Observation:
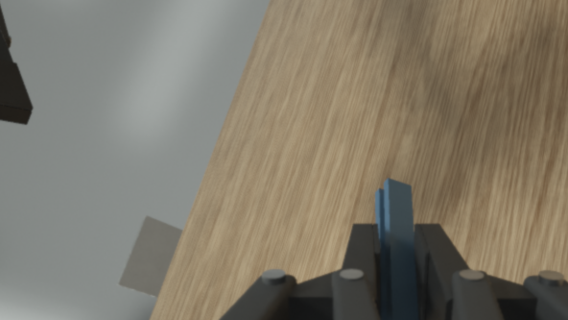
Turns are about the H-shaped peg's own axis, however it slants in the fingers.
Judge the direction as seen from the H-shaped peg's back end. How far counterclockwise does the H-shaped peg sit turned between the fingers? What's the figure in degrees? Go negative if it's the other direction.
-27.1
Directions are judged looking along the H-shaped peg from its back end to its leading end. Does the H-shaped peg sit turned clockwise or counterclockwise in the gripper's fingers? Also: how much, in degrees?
Clockwise, 27.1°
